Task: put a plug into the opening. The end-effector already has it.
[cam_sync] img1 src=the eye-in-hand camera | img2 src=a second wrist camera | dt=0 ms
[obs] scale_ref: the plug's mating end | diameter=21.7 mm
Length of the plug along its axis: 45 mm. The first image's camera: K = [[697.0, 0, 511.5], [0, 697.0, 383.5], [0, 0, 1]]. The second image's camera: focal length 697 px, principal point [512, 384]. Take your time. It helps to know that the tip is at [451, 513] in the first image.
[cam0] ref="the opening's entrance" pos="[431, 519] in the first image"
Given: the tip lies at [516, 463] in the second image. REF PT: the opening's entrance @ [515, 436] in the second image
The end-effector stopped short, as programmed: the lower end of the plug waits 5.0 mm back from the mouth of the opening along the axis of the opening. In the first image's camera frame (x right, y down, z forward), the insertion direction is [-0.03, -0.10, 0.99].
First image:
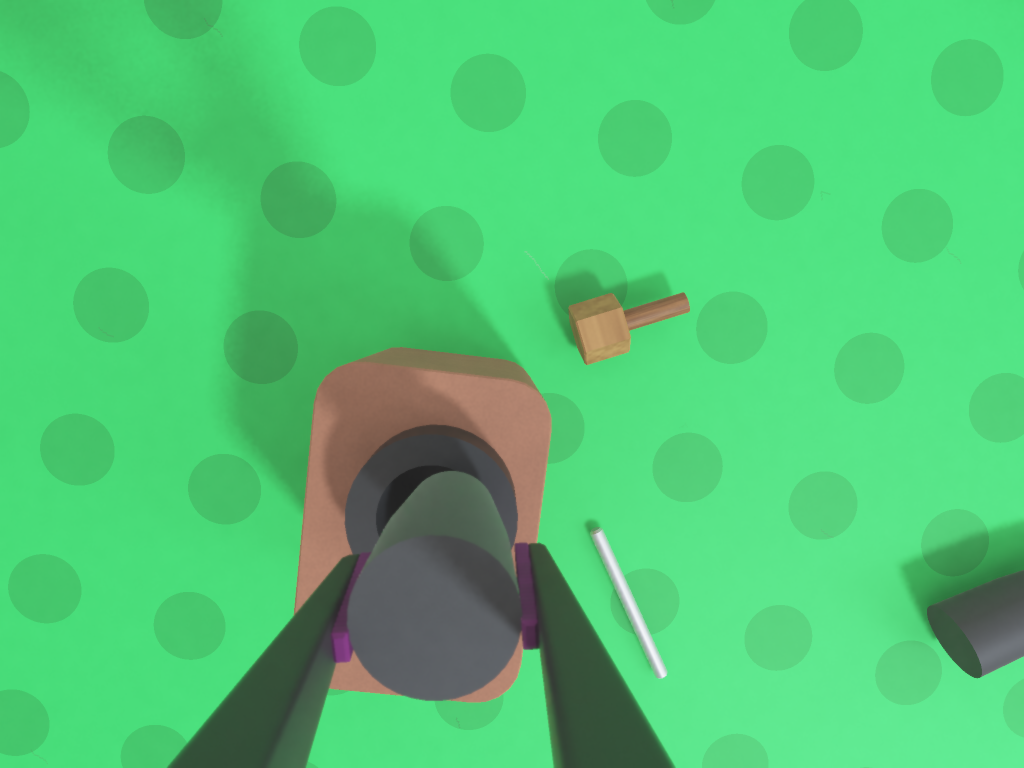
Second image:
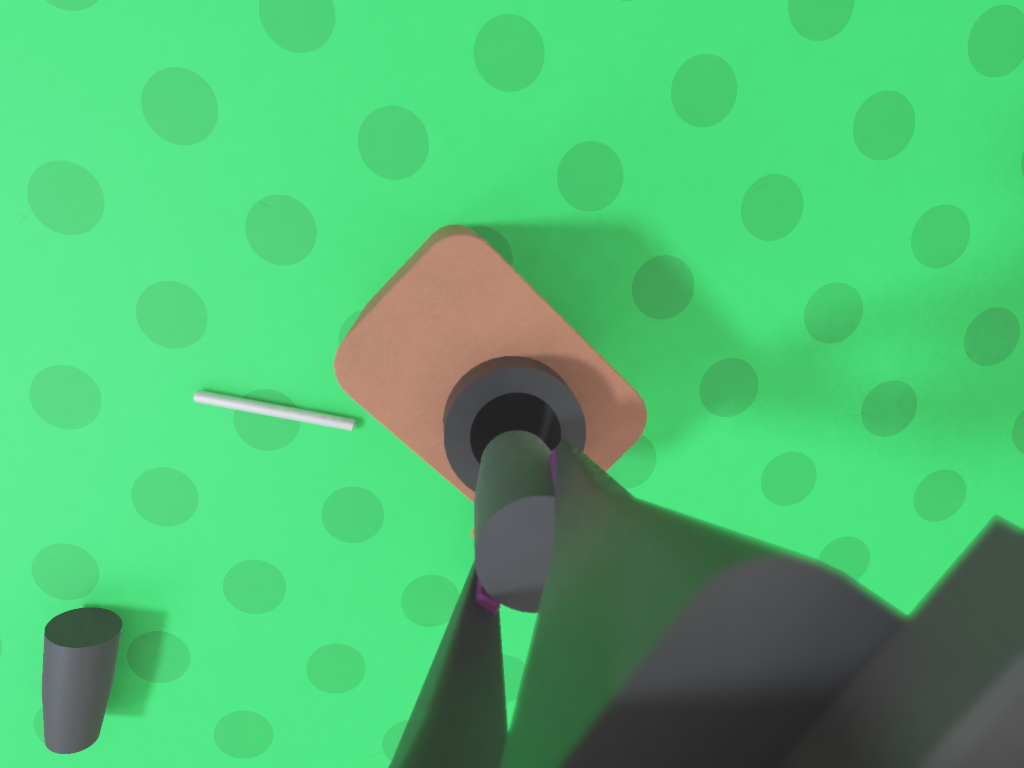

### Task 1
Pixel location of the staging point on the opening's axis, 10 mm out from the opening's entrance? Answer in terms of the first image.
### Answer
[427, 535]
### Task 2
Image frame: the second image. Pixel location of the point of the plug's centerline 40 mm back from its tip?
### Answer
[535, 541]
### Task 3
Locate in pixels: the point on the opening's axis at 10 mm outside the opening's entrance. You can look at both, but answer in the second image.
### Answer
[520, 450]
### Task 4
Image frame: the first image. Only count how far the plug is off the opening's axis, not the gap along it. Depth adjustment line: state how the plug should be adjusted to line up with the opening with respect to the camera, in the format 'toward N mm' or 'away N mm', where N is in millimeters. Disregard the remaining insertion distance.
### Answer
away 3.7 mm
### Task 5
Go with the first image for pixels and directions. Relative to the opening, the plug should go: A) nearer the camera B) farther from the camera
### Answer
B
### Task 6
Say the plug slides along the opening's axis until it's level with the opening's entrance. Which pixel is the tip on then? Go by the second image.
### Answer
[513, 456]
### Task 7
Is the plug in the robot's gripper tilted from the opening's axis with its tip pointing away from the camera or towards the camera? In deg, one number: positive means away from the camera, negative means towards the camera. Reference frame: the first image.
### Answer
-1
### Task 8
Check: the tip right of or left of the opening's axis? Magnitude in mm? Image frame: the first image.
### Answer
right, 3.6 mm
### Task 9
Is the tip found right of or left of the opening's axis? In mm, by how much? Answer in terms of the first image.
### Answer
right, 3.6 mm
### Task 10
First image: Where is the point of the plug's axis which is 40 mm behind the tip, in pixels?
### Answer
[437, 602]
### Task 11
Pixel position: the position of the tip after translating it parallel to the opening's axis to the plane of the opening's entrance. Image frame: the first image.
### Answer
[452, 506]
